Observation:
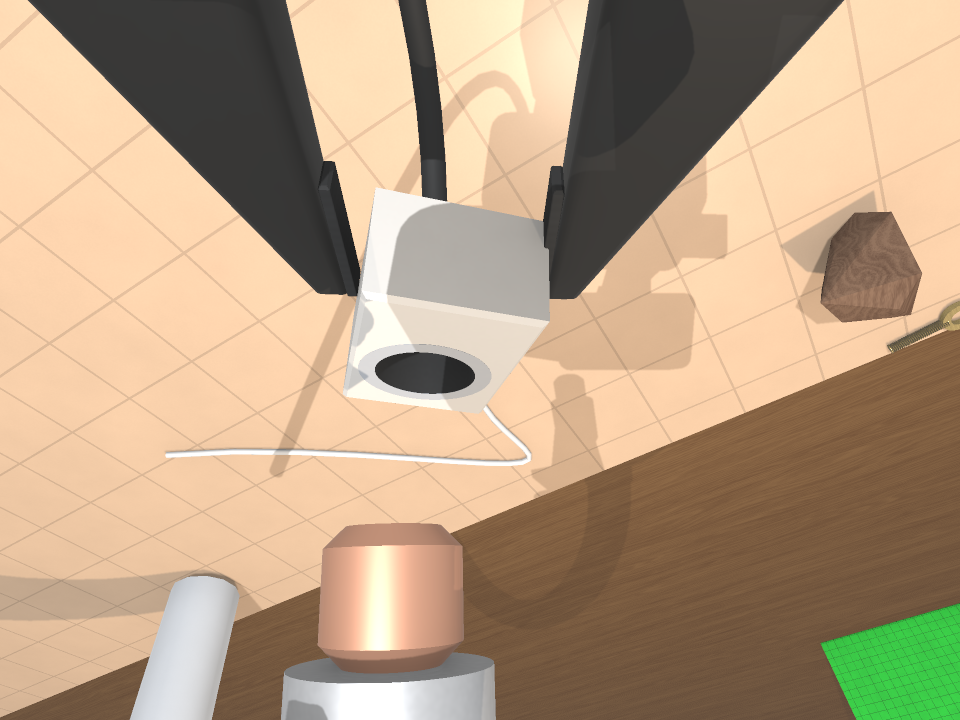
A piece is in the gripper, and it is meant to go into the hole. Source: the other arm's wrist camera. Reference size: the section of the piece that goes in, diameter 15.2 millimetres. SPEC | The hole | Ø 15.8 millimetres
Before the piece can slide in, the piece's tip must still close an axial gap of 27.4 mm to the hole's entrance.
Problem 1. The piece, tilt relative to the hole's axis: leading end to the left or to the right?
Left

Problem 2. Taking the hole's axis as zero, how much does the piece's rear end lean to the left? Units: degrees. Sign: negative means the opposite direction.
-4.3

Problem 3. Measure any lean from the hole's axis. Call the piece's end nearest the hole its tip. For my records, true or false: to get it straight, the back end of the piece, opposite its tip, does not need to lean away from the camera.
True

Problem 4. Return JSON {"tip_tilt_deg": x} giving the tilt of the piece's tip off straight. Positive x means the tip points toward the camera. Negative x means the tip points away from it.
{"tip_tilt_deg": 7.3}

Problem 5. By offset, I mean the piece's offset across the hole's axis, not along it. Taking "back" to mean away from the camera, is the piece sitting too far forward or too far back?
too far forward

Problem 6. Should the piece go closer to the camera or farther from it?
Farther

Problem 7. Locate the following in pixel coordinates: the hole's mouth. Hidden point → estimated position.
(425,374)

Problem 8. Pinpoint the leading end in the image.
(394,526)

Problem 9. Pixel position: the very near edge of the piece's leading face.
(393,523)

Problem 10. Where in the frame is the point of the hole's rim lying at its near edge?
(427,352)

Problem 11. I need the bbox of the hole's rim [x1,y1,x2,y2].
[374, 351, 474, 393]

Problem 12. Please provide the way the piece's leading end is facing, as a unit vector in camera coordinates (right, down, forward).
[-0.02, -0.95, 0.31]

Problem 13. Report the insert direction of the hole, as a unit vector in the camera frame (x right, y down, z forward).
[0.03, -0.90, 0.44]

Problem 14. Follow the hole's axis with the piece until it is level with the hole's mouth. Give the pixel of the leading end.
(413,312)
